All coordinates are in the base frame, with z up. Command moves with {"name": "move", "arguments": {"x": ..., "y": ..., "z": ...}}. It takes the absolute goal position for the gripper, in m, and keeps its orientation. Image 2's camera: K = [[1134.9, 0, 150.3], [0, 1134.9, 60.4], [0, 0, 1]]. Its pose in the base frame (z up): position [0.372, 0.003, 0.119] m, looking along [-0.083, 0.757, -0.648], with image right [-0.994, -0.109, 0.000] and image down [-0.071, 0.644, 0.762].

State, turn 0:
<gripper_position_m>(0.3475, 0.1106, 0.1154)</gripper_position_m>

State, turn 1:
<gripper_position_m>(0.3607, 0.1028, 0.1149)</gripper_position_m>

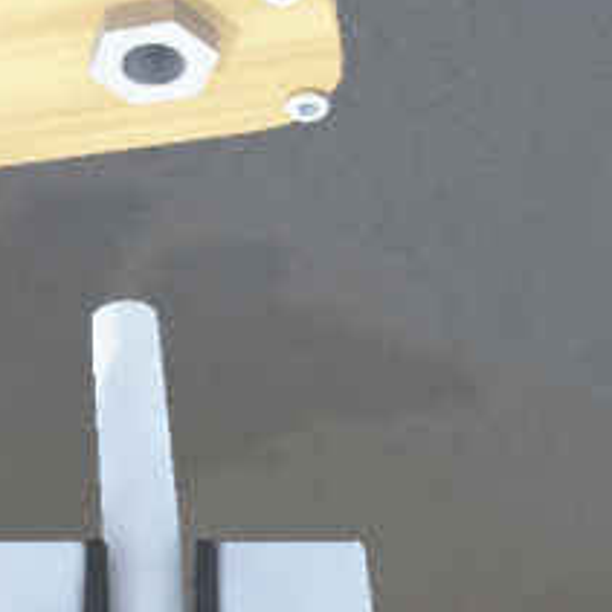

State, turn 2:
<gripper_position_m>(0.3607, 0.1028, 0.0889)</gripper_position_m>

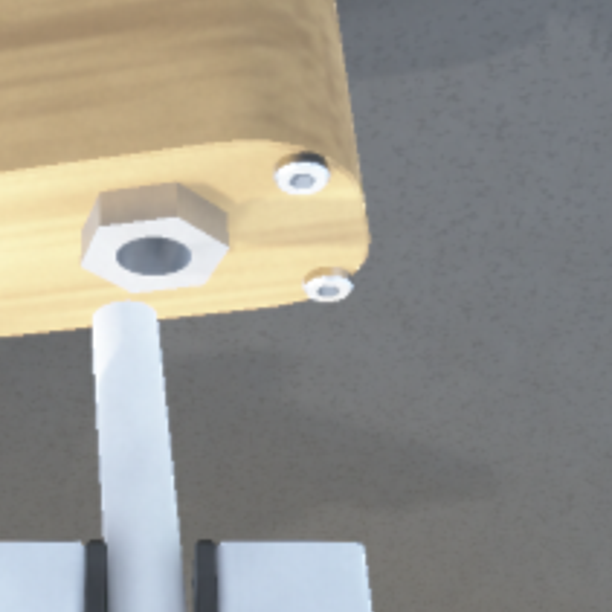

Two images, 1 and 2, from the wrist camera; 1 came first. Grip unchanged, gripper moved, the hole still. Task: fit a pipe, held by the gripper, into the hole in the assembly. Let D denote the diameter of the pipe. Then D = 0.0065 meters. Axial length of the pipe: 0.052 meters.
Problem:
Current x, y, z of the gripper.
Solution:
(0.3607, 0.1028, 0.0889)
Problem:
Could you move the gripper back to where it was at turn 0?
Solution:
{"name": "move", "arguments": {"x": 0.3475, "y": 0.1106, "z": 0.1154}}
